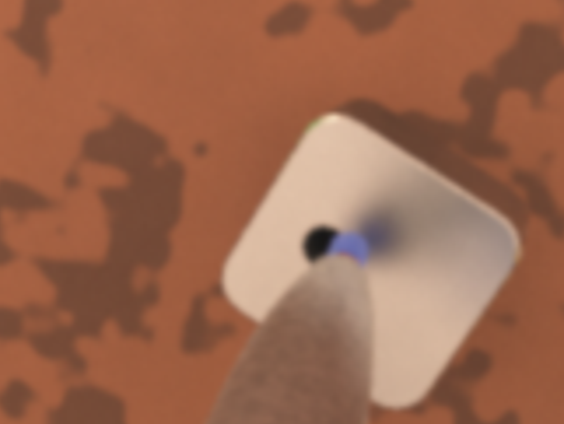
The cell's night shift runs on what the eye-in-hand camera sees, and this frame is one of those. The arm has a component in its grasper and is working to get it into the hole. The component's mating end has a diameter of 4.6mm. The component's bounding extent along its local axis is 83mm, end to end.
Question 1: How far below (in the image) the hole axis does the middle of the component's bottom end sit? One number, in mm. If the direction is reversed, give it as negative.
0.0
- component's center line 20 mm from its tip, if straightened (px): x=313, y=294
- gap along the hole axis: 0.4 mm
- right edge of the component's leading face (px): x=368, y=250
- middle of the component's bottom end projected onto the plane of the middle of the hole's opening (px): x=350, y=249
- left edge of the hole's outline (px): x=303, y=246
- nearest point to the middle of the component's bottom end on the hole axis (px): x=323, y=248

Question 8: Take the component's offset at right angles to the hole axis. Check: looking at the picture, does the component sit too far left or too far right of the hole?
Too far right

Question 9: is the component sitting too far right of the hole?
yes
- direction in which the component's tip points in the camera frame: [0.18, -0.27, 0.95]
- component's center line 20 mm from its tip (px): x=327, y=313
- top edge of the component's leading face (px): x=349, y=231

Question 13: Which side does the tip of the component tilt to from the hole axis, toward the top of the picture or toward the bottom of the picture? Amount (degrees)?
up, 6 deg

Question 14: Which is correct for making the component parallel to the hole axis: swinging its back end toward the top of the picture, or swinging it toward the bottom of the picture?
up
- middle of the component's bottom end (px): x=349, y=249
